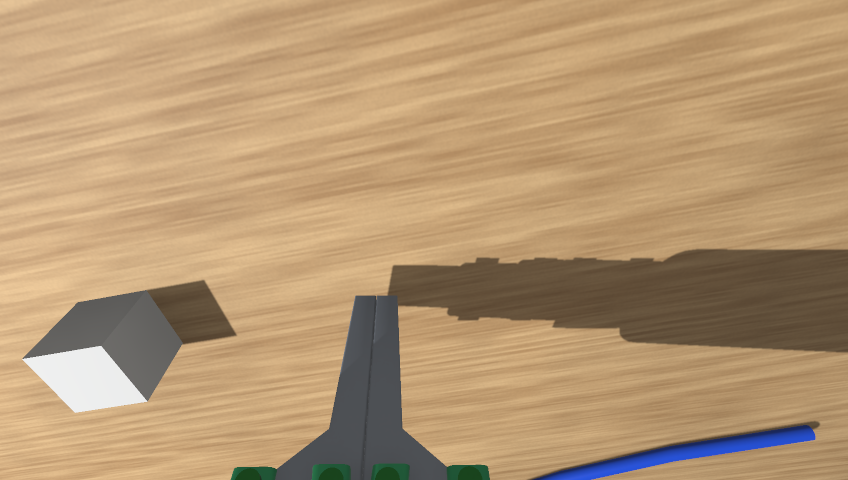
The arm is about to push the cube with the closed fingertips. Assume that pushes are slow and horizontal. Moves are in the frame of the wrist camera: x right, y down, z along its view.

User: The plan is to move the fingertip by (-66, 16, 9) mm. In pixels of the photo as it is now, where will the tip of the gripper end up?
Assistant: (155, 362)

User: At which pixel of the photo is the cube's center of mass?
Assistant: (111, 350)

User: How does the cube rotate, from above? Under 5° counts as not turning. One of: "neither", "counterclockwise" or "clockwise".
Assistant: clockwise

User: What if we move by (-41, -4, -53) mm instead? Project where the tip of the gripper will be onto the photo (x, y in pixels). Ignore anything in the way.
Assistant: (68, 340)
